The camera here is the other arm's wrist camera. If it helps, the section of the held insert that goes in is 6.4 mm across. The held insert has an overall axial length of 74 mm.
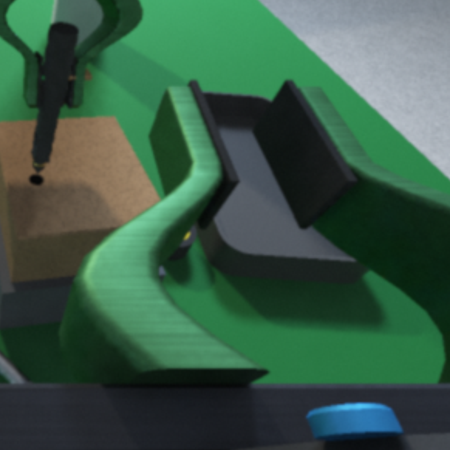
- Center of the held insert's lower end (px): [37, 171]
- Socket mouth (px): [36, 179]
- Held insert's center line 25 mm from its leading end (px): [45, 130]
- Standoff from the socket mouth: 6.1 mm
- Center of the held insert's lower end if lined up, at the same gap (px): [37, 171]
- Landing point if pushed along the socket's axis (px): [36, 179]
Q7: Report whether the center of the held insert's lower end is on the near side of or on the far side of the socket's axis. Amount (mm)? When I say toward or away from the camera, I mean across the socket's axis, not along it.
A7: Near side, 0.1 mm
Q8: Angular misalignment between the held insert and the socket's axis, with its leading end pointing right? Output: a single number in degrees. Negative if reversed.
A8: -1.1
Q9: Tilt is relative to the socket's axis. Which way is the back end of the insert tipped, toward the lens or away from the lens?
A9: Away from the lens
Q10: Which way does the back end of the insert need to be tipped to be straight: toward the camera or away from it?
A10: The back end needs to be tipped toward the camera.
